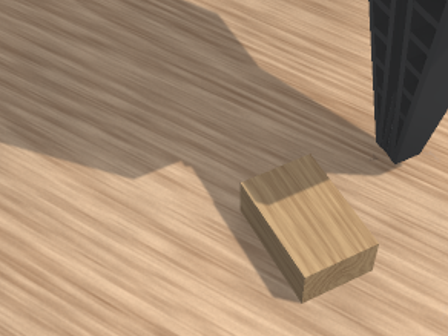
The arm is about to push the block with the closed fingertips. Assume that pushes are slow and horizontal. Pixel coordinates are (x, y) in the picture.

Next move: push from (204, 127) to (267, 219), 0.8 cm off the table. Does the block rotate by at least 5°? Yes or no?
Yes
